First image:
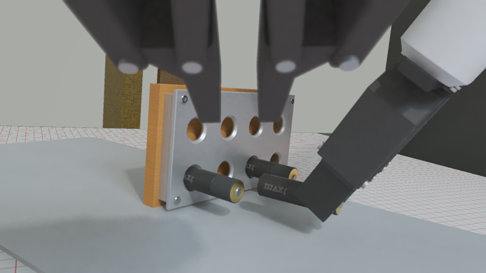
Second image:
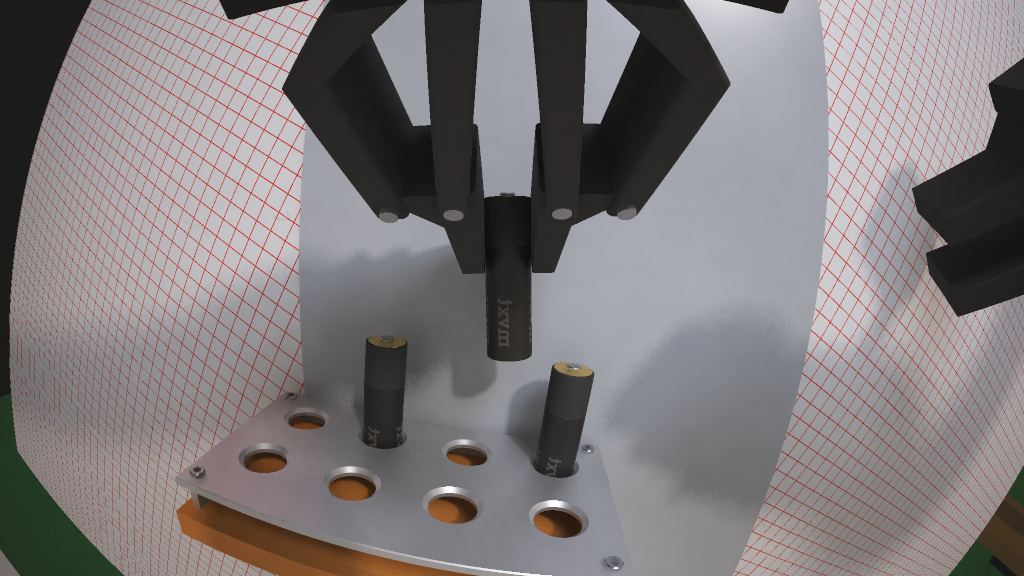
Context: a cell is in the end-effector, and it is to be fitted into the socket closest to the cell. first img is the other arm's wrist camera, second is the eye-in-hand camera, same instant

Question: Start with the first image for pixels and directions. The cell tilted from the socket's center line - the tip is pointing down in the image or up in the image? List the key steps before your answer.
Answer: Tip at (262, 184)
50 mm back along its center line: (340, 203)
If it were straight, that would be at (335, 205)
The difference has a component of 3.1 px up in the image
At about 1.8 px/mm, that's 3.1 / 1.8 = 1.7 mm
Its back end leans asin(1.7 / 50) = 2° that way, so its tip points down in the image
=> Down

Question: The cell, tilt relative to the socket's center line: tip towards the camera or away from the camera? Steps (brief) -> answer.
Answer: If it were straight, the cell would be seen about 57° from end-on
It's seen about 65° from end-on
Its back end leans 65 - 57 = 8° away from the camera, so its tip points towards the camera
=> Towards

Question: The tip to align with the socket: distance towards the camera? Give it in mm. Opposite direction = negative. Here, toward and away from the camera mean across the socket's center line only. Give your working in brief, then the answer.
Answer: The first image: tip at (262, 184), socket at (225, 171)
The second image: tip at (509, 355), socket at (467, 451)
Let g be the gap along the axis, d the offset away from the first image's camera, and s the offset downward in the first image
s ≈ 1.2 mm
In the first image it looks 24.2 mm out along the axis: 0.78 g + 0.63 d = 24.2
In the second image it looks 9.8 mm across the axis (right is positive): -0.93 d + 0.37 s = 9.8
Solving: g = 39.2 mm, d = -10.1 mm
=> -10.1
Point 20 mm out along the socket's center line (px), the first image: (247, 178)
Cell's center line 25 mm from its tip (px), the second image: (508, 278)
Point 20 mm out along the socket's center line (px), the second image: (472, 402)
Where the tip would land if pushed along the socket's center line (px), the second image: (494, 458)
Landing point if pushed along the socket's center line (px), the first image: (216, 171)
